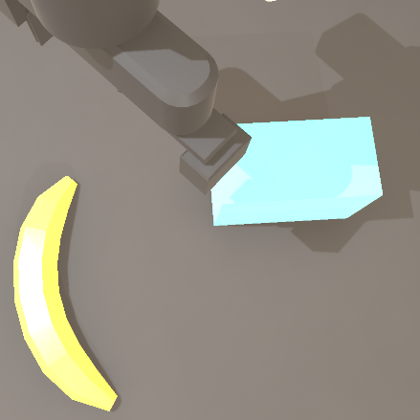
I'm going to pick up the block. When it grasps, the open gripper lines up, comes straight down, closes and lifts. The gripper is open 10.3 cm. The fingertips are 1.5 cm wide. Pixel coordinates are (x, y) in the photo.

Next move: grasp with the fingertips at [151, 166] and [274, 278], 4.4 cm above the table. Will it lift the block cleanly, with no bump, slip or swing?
No.
